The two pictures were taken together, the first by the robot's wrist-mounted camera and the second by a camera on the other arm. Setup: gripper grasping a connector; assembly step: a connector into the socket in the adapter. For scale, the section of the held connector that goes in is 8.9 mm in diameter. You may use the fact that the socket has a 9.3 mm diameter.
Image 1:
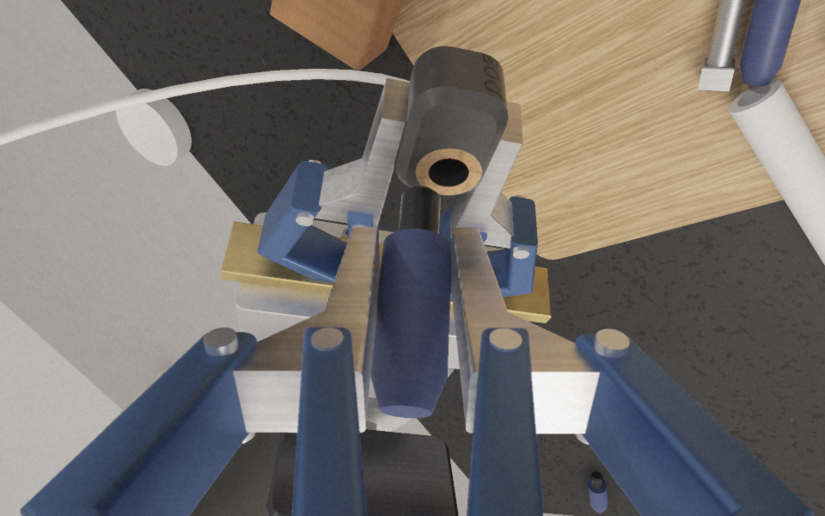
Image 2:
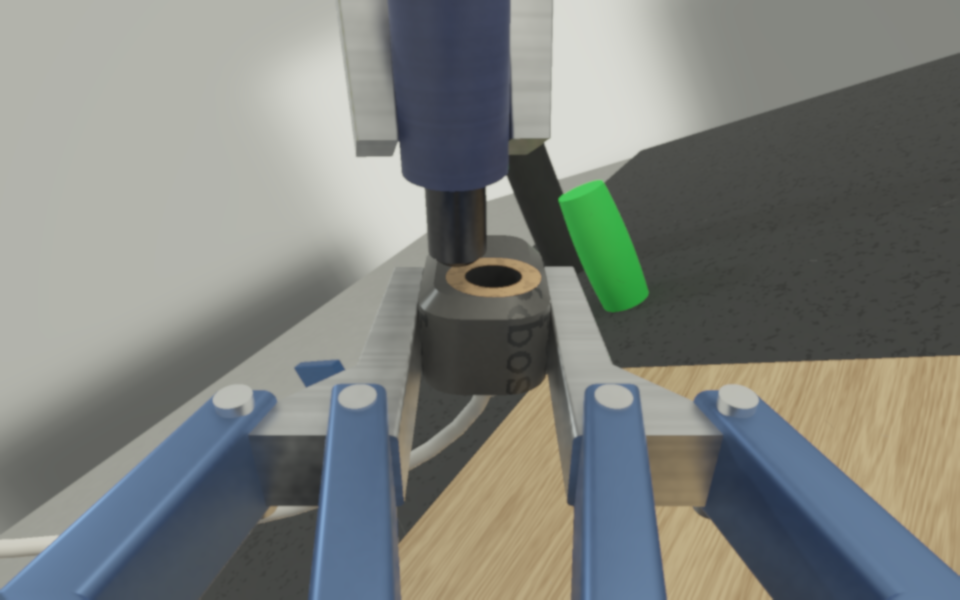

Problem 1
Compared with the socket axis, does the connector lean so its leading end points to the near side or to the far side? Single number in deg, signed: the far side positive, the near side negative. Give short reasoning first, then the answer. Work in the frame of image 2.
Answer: Leading end at (457, 257)
30 mm back along its center line: (451, 49)
If it were straight, that would be at (454, 45)
The difference has a component of 2.6 px to the near side
At about 0.73 px/mm, that's 2.6 / 0.73 = 3.6 mm
Its back end leans asin(3.6 / 30) = 7° that way, so its leading end points to the far side
So: 7
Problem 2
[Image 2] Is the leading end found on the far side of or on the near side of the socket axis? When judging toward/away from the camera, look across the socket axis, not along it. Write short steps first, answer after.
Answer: Image 2: leading end at (457, 257), socket at (493, 276)
Image 1: leading end at (421, 193), socket at (448, 172)
Let g be the gap along the axis, d the offset away from image 2's camera, and s the offset to the right in image 2
s ≈ -5.6 mm
In image 2 it looks 2.9 mm out along the axis: 0.91 g + 0.41 d + 0.01 s = 2.9
In image 1 it looks 4.6 mm out along the axis: 0.72 g - 0.67 d + 0.18 s = 4.6
Solving: g = 4.7 mm, d = -3.3 mm
So: near side
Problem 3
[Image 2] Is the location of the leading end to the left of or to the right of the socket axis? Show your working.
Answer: Leading end at (457, 257), socket at (493, 276)
Gap along the axis ≈ 4.7 mm
Pushed straight in, it lands at (458, 284)
Its miss has a component of 35.3 px left
Scale that way ≈ 6.35 px/mm
Offset = 35.3 / 6.35 = 5.6 mm
So: left
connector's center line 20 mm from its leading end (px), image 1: (415, 271)
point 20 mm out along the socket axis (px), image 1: (449, 242)
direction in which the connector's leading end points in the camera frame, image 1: [0.07, -0.88, 0.48]
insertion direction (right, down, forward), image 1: [0.03, -0.82, 0.58]
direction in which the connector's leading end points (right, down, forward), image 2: [0.01, 0.84, 0.55]
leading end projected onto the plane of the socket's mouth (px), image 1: (421, 178)
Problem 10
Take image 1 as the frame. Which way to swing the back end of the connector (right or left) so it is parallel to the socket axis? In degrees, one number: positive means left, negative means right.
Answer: -2
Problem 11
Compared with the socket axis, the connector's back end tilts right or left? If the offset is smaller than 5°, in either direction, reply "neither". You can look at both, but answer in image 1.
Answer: neither
